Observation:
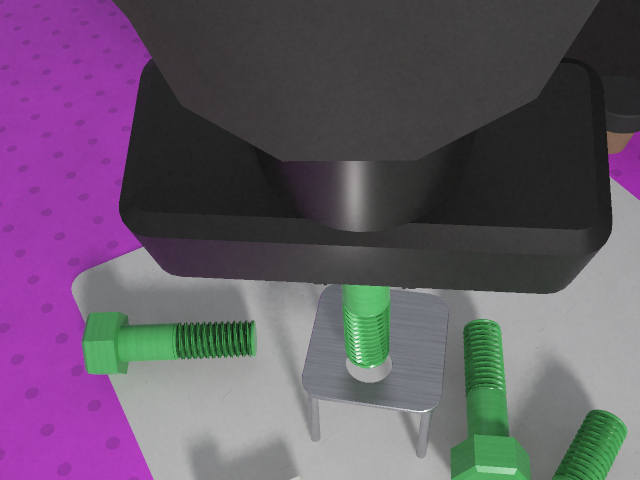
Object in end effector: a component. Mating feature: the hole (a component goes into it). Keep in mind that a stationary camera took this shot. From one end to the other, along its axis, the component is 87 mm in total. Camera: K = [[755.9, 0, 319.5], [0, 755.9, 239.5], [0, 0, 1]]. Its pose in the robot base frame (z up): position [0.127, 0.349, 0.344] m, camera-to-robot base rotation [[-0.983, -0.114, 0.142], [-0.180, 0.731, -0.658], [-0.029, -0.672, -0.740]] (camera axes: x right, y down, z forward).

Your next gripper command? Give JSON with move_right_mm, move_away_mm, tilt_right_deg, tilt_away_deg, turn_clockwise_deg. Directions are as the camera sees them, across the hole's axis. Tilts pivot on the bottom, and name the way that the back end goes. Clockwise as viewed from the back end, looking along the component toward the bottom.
{"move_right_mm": 0.9, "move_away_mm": 0.3, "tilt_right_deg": 2, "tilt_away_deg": 3, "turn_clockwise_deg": 0}
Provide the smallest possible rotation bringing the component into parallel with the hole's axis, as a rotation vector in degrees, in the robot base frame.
[3, -1, 0]
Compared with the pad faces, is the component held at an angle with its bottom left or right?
Right
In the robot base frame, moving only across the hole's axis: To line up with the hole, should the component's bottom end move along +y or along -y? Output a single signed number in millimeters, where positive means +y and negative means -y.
-0.4
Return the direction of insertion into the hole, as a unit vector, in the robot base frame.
[0.00, 0.00, -1.00]
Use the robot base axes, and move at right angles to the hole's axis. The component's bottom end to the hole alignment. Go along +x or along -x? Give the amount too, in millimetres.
-x, 0.9 mm
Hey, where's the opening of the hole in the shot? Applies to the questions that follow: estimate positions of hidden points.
(369, 362)
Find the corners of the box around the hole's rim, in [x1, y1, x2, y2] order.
[345, 343, 392, 382]
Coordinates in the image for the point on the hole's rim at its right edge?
(392, 363)
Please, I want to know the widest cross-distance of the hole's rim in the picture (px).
46 px
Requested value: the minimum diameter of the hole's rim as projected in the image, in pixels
39 px
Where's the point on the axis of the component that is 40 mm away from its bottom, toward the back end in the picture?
(366, 298)
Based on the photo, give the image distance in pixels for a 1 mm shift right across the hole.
2.2
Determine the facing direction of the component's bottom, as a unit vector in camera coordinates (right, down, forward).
[0.06, 0.64, 0.77]
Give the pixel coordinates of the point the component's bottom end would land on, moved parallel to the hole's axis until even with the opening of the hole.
(367, 363)
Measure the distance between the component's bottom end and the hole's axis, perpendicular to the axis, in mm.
1.0 mm
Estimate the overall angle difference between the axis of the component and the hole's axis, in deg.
3°
